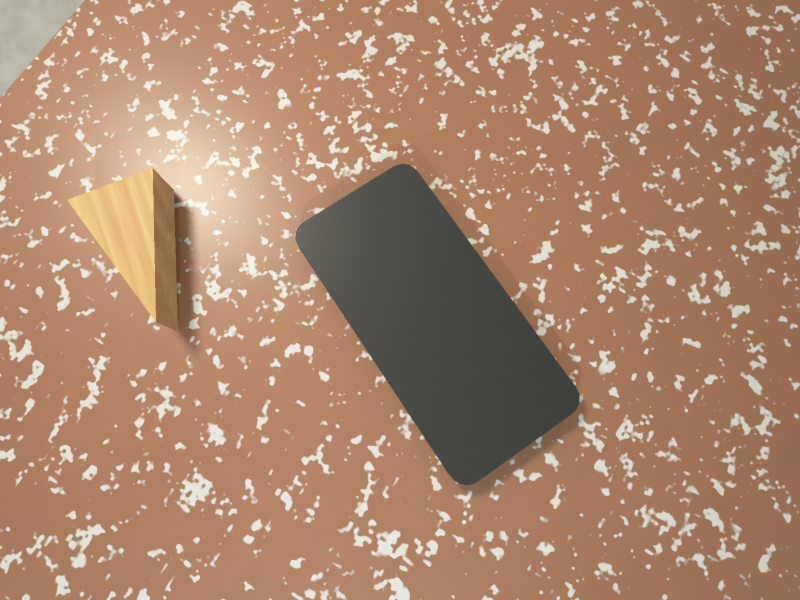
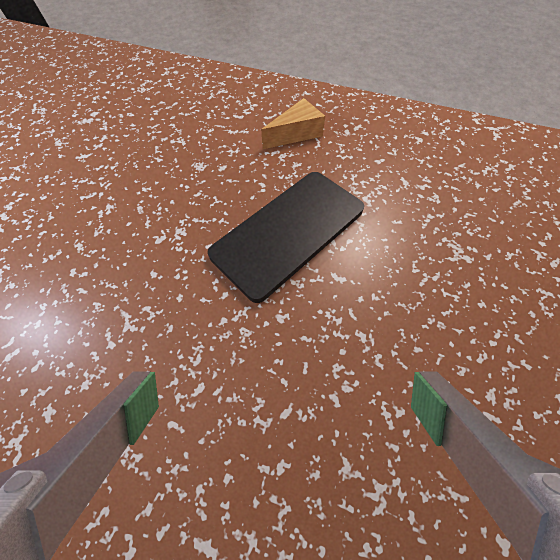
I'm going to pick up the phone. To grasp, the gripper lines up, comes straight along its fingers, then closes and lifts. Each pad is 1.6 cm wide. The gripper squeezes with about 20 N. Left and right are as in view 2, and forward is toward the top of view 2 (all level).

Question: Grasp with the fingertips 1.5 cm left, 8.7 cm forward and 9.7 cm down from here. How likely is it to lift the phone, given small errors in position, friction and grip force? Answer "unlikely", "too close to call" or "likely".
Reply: unlikely
